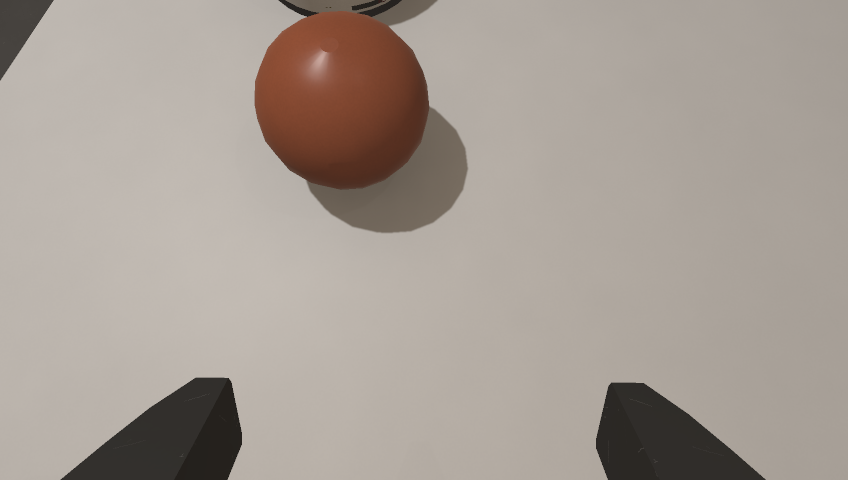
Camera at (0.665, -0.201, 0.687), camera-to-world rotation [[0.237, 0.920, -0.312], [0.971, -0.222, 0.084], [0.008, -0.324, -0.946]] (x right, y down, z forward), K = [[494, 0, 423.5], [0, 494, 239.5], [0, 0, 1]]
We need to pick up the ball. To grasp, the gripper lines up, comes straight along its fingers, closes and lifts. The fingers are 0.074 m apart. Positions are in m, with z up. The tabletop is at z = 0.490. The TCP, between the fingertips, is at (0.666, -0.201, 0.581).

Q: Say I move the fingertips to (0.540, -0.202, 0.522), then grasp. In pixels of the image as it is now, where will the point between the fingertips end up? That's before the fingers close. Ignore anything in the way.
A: (343, 84)

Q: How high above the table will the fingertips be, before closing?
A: 0.032 m

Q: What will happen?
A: It's held firmly, and lifts cleanly.
